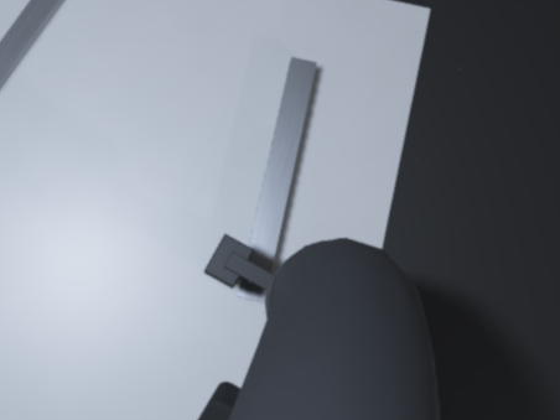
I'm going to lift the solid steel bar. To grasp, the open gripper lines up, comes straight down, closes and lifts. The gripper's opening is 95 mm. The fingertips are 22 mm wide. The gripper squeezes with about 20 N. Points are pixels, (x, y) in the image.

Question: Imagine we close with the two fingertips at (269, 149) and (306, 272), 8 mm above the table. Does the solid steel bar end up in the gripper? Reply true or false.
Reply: false
